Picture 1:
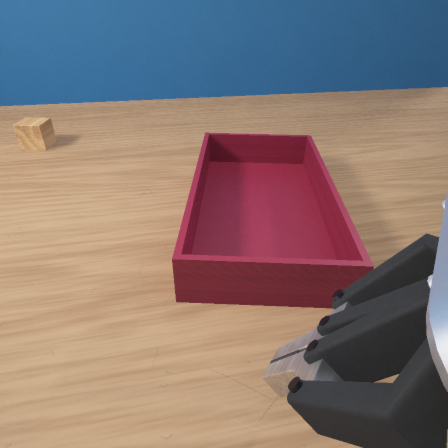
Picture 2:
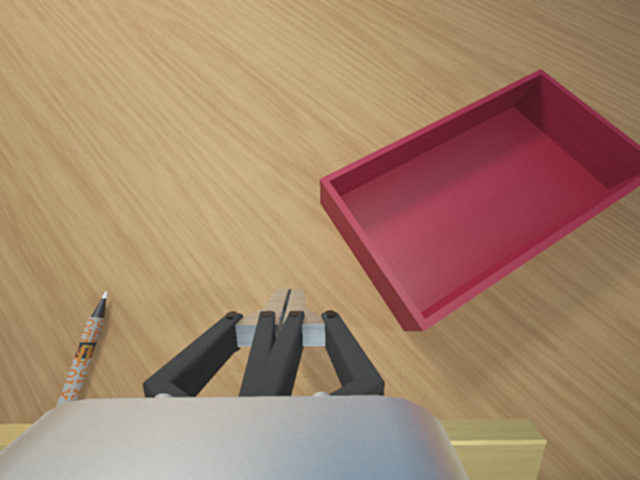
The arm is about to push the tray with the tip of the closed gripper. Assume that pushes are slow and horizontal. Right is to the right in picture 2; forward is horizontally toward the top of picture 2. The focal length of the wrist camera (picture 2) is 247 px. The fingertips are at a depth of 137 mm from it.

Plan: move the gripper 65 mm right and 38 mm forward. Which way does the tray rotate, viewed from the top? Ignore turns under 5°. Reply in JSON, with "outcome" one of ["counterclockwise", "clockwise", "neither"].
{"outcome": "neither"}
